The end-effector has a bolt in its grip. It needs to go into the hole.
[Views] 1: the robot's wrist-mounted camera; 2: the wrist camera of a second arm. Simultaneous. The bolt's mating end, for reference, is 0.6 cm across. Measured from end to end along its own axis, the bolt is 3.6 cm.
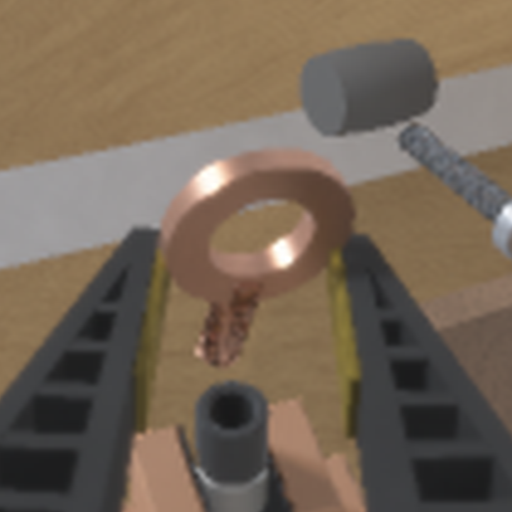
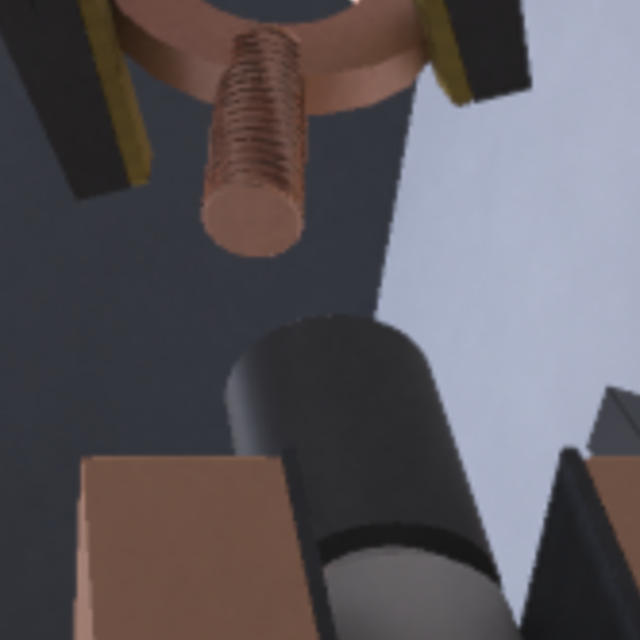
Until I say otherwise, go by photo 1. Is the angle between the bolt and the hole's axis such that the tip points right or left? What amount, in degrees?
Left, 12 degrees
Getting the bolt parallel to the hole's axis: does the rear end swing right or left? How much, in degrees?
Left, 12 degrees
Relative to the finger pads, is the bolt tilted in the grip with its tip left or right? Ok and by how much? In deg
Left, 12 degrees
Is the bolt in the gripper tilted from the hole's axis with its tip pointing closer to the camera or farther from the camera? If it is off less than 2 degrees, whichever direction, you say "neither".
neither
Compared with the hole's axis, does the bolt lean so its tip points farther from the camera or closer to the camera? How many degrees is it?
Closer, 1 degree
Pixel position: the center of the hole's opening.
(232, 408)
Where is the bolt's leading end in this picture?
(218, 351)
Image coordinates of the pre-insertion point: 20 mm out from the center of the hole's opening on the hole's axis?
(233, 315)
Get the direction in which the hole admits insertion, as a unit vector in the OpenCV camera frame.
[-0.05, 0.80, 0.60]
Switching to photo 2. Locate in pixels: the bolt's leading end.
(252, 222)
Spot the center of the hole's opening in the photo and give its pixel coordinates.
(327, 384)
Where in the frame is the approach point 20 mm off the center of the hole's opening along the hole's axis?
(263, 132)
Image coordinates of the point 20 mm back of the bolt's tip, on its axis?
(266, 19)
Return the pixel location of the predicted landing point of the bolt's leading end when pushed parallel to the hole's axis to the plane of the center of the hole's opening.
(290, 392)
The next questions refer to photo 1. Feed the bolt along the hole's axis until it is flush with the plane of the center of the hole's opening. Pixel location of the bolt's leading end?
(218, 407)
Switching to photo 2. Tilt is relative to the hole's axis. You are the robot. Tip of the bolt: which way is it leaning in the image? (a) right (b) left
b
